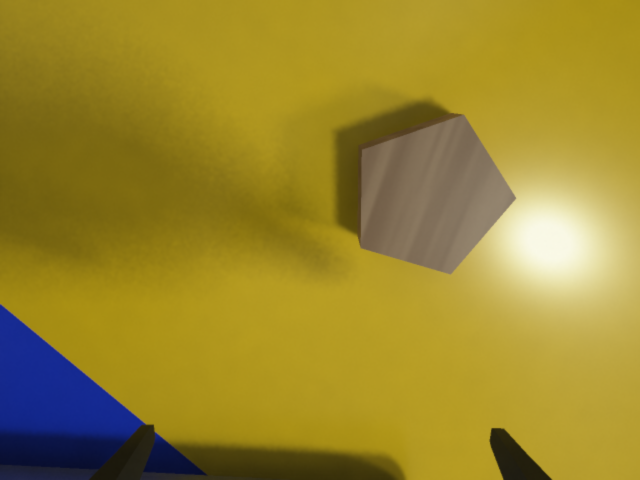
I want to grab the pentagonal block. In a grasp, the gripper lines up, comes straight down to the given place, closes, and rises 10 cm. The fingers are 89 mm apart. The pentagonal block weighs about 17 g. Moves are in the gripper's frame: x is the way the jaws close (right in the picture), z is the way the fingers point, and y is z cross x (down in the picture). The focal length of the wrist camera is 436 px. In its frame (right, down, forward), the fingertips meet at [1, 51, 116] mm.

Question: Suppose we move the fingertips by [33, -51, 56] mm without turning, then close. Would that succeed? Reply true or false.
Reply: true

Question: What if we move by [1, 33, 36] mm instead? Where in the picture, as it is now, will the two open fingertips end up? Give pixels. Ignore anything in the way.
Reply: [204, 431] and [445, 433]
